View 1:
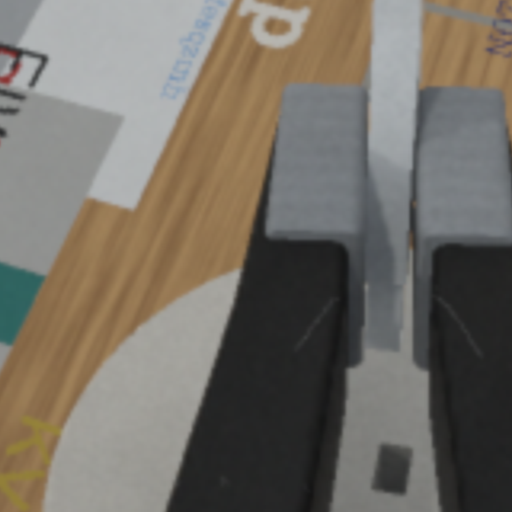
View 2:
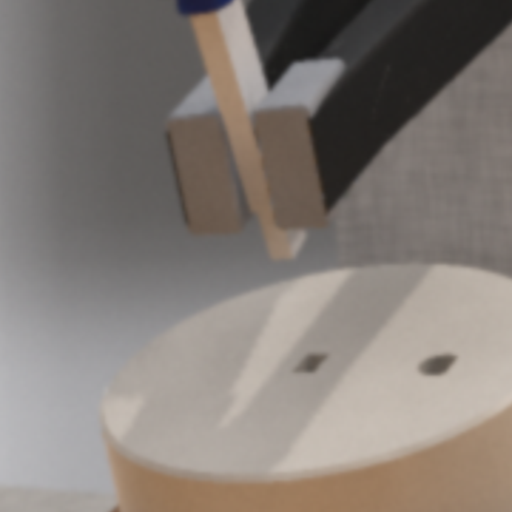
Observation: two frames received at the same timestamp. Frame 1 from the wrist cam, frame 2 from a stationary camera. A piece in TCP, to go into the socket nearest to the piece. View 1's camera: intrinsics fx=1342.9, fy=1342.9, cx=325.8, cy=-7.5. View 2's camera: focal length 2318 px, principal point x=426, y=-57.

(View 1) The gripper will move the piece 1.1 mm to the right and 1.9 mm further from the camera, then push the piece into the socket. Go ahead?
Not yet. That move goes the wrong way. Swing the piece's tail end 10° nearer to the camera, pivoting on its leading end. Twist it 4° clockwise, as seen from its tail end. Shift the piece 1.1 mm to the right and 1.9 mm nearer to the camera. Then slide it straight in.
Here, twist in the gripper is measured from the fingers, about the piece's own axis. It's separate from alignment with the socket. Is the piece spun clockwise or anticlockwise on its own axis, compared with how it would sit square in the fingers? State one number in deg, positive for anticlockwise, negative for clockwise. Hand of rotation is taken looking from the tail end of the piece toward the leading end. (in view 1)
-4
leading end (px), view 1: x=384, y=332
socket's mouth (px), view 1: x=392, y=468
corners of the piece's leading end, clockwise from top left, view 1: x=370, y=312, x=404, y=315, x=399, y=352, x=364, y=349
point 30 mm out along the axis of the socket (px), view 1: x=397, y=267
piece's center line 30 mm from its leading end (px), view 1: x=397, y=63
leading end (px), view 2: x=289, y=248
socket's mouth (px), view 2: x=310, y=363
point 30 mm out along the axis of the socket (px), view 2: x=271, y=171
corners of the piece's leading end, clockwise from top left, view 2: x=284, y=237, x=306, y=236, x=293, y=259, x=271, y=260
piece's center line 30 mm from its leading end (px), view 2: x=233, y=65
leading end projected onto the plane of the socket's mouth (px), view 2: x=313, y=368
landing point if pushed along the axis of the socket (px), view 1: x=382, y=452
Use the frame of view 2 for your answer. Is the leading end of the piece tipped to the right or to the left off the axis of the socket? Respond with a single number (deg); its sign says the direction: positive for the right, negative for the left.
5
